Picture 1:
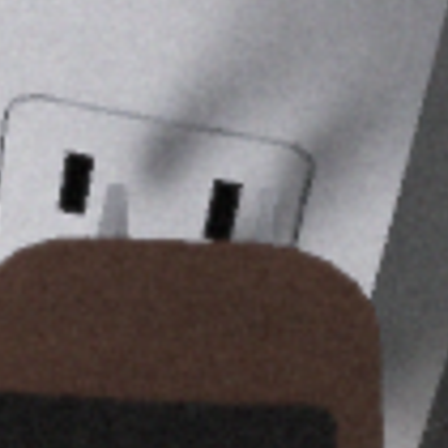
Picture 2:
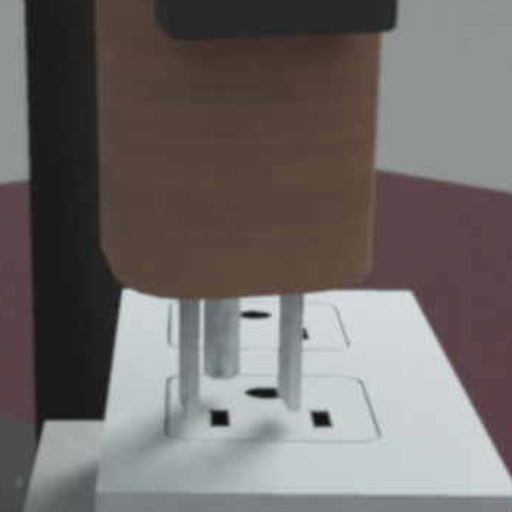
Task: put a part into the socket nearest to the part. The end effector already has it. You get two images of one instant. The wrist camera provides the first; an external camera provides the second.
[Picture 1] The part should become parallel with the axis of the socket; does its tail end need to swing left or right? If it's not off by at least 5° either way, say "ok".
ok
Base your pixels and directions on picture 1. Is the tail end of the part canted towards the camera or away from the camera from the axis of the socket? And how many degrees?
Towards, 6°
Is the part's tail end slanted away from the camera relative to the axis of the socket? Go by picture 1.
No
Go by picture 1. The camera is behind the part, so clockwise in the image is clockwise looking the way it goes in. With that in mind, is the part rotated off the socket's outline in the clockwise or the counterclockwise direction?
It's rotated off in the counterclockwise direction.
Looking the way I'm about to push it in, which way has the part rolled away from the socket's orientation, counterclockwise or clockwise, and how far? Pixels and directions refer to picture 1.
Counterclockwise, 10°.
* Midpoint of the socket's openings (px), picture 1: (141, 239)
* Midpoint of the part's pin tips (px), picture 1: (195, 259)
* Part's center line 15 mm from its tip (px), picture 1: (182, 362)
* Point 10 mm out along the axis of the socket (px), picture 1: (126, 313)
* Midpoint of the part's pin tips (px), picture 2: (230, 392)
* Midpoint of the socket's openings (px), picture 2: (268, 406)
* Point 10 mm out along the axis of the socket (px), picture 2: (270, 330)
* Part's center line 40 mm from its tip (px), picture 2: (234, 75)
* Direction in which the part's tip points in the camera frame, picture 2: [0.00, 0.89, 0.45]
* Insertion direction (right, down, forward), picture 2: [-0.01, 0.93, 0.36]
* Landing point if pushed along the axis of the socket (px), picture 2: (230, 407)
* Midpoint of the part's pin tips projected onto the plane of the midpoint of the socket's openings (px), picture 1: (198, 244)
